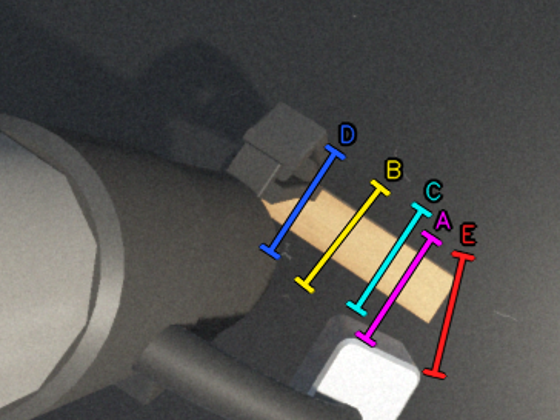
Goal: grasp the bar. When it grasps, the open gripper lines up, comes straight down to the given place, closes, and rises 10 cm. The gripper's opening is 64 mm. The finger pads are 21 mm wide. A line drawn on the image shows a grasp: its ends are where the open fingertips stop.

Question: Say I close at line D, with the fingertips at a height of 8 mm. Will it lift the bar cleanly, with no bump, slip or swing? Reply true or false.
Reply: true
